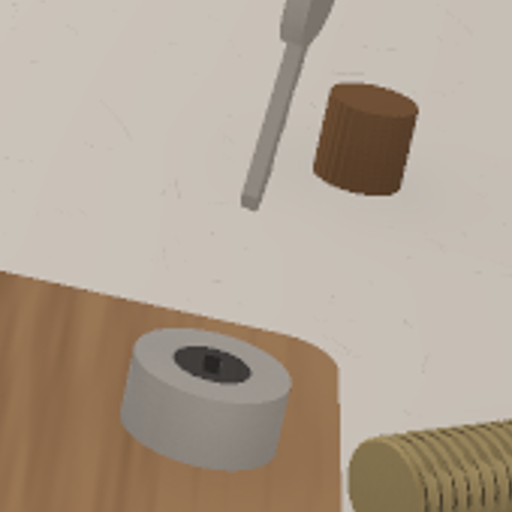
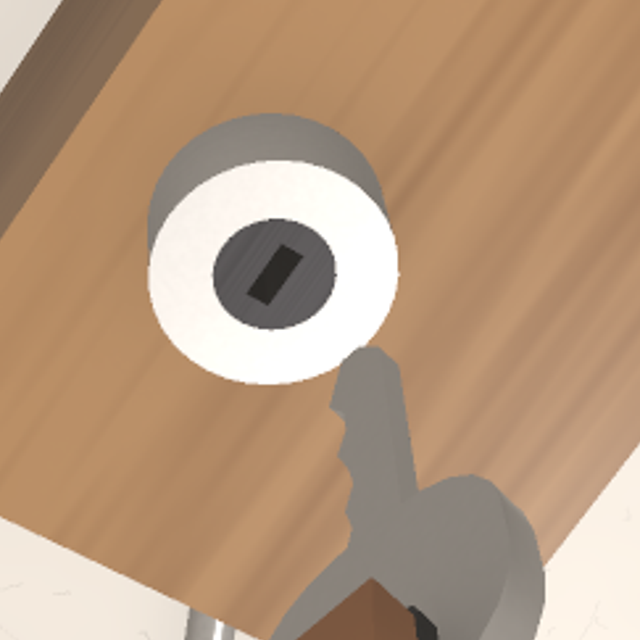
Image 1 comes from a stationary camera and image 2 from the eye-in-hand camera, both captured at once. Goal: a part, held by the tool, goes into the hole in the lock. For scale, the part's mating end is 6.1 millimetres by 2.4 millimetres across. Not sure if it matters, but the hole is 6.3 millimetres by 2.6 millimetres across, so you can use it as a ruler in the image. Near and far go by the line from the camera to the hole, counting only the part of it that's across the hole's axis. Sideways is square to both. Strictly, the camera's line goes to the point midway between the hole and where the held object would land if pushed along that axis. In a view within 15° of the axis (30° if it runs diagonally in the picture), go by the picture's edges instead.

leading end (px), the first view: x=249, y=207
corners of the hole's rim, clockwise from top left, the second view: x=281, y=243, x=303, y=255, x=268, y=305, x=245, y=293
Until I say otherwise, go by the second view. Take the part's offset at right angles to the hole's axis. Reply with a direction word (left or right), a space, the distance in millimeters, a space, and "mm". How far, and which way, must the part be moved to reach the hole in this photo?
left 6.1 mm
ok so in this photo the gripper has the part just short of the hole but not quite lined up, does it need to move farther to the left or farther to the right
farther to the left
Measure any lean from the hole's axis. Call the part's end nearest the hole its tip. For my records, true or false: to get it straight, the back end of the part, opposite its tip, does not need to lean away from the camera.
False
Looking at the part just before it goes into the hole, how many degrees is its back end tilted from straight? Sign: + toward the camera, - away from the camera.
+3°
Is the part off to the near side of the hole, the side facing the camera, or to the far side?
near
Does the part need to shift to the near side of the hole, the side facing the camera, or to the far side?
far
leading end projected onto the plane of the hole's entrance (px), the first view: x=209, y=389
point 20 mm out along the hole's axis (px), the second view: x=289, y=377
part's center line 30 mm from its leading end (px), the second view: x=382, y=562
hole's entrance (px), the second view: x=274, y=274
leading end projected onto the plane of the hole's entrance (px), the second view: x=326, y=203
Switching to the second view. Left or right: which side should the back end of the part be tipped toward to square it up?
Right
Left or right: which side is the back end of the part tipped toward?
Left
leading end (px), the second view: x=359, y=363
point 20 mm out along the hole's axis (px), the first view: x=237, y=250
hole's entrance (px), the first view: x=212, y=364
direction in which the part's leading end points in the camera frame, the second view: [-0.11, -0.30, 0.95]
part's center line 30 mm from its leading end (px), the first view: x=303, y=27
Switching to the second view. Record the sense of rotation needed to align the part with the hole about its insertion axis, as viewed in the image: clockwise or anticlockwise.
anticlockwise
